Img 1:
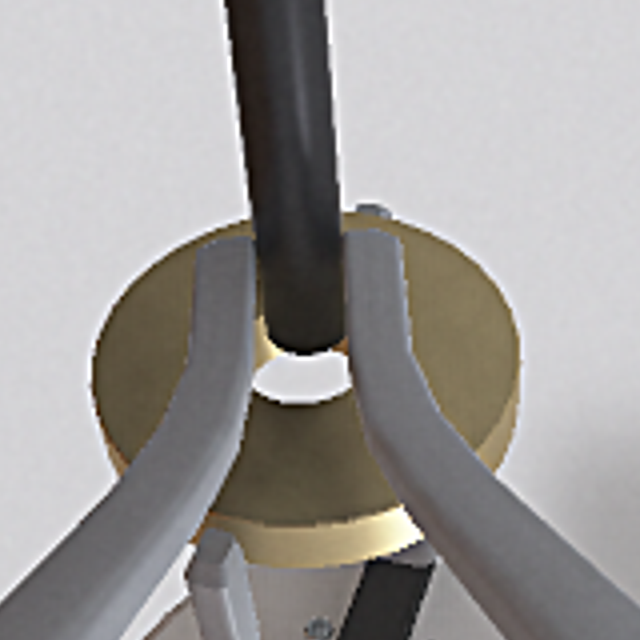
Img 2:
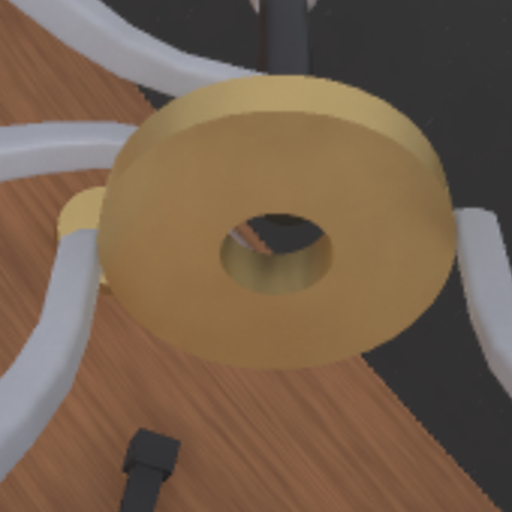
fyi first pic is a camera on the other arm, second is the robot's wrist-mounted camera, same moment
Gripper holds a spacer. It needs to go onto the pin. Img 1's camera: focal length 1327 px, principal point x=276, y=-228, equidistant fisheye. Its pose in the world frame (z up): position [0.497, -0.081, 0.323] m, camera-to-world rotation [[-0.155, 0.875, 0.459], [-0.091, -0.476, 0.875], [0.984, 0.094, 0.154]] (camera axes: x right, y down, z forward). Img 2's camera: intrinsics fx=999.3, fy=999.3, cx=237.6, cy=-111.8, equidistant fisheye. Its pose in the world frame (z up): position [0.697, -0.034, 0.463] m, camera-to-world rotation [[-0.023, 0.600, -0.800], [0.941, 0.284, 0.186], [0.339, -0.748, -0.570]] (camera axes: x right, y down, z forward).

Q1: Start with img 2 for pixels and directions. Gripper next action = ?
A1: It's lined up and straight, so guide it straight on.
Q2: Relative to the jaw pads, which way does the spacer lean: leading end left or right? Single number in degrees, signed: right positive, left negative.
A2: 0
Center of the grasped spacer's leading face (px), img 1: x=303, y=351
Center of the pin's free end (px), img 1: x=307, y=325
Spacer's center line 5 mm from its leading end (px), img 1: x=307, y=379
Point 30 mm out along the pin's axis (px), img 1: x=322, y=477
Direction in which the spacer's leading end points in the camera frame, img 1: [-0.09, -0.91, -0.40]
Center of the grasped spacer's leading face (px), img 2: x=276, y=215
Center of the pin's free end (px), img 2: x=287, y=201
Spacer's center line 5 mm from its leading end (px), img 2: x=276, y=239
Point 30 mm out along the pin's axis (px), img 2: x=290, y=361
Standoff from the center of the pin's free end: 3 mm
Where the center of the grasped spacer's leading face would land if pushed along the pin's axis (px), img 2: x=276, y=202
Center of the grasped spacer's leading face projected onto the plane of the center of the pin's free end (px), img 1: x=302, y=334
